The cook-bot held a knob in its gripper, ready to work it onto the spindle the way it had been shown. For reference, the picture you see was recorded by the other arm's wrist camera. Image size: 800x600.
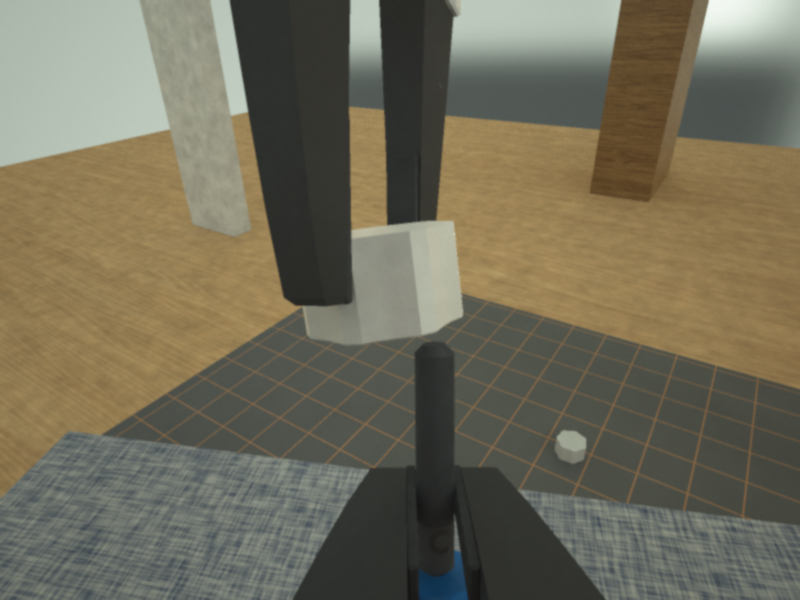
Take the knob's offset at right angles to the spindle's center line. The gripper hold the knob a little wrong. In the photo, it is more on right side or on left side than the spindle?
Left side
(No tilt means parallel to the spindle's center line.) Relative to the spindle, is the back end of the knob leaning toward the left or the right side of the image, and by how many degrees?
Toward the left side, 6 degrees
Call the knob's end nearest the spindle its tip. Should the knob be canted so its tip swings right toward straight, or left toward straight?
Left
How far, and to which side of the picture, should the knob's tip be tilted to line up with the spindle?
6° to the left
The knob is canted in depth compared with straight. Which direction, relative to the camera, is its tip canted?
Away from the camera
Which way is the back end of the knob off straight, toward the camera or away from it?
Toward the camera, by 3°.
